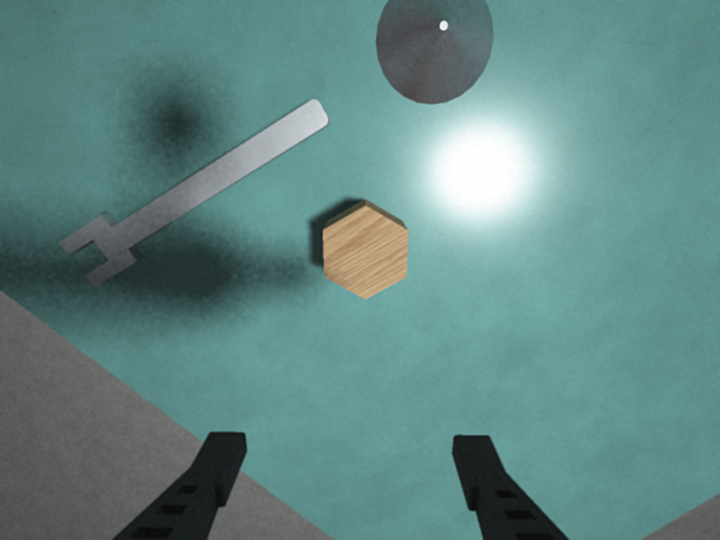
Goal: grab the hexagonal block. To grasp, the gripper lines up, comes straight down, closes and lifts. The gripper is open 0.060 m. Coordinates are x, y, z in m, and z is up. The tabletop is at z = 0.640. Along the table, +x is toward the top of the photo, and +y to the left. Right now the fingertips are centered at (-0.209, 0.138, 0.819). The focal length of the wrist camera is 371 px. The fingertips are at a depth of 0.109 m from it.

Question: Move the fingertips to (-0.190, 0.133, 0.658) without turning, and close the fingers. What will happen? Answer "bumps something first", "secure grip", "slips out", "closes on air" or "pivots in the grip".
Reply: secure grip
